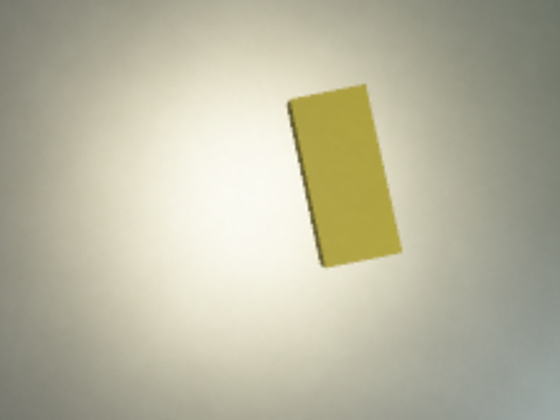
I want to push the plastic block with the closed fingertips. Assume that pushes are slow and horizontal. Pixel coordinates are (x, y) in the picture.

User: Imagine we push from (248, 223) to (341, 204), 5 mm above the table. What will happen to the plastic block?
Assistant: It slides, and turns counterclockwise by about 25° (seen from above).
